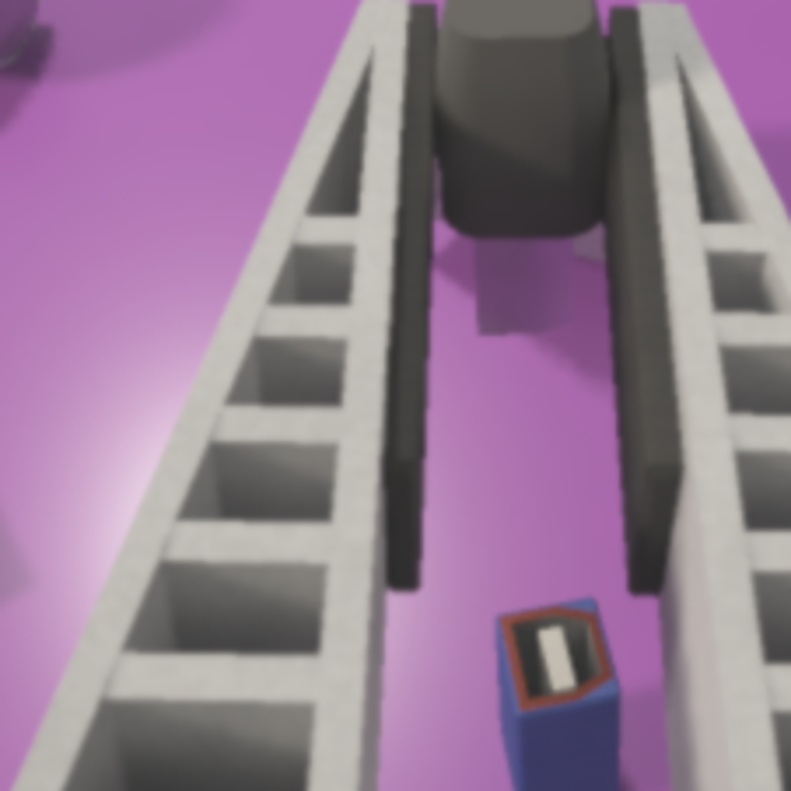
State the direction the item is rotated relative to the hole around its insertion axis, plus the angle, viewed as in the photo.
clockwise, 11°
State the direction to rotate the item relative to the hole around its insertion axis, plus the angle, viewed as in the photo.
counterclockwise, 11°
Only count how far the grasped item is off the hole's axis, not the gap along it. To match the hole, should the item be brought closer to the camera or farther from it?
Farther
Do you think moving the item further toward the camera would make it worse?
Yes
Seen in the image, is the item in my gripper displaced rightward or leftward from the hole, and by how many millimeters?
Leftward, 2.2 mm
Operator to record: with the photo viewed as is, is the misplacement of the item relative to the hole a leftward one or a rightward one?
Leftward
